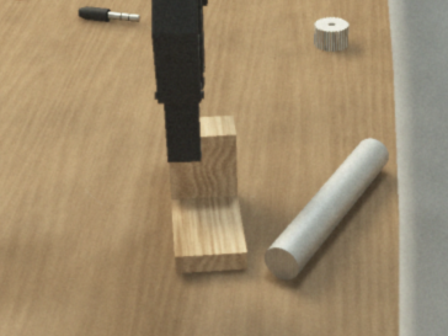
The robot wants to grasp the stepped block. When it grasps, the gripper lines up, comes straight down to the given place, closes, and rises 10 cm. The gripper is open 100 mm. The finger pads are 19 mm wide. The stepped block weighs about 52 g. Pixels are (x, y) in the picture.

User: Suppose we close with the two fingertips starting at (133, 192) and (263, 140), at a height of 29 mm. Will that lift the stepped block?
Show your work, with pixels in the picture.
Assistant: Way in: clear.
The fingers overlap it by 28 mm from their tips.
Width at the pads: 47 mm
Once gripped, the pads press on it head-on.
Weight: about 52 g
Center of mass: (204, 188), 14 mm horizontally from the middle of where it's gripped
The pads can hold that.
Answer: Yes
